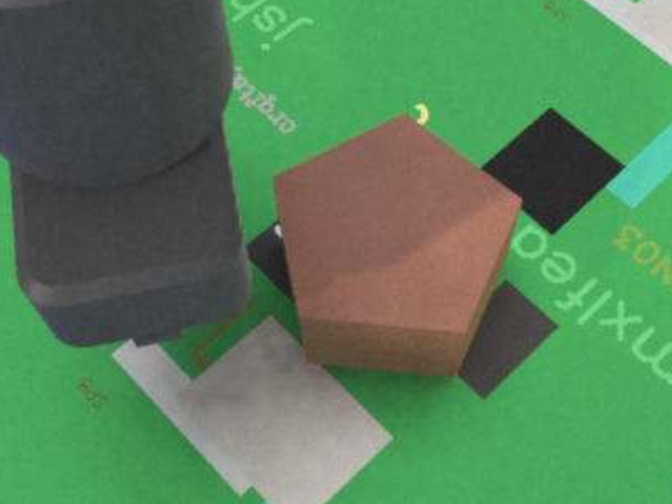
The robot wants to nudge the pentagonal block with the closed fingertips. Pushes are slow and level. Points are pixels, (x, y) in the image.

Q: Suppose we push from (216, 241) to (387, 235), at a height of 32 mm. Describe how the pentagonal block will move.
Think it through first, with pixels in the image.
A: In the image, it goes mostly right.
The center of mass is at (391, 252). Projected to the push's height, it's at (392, 236).
The push's line passes through the center of mass.
Pushing right, through the center of mass, slides it with almost no turn.
Answer: It slides along with almost no turn.
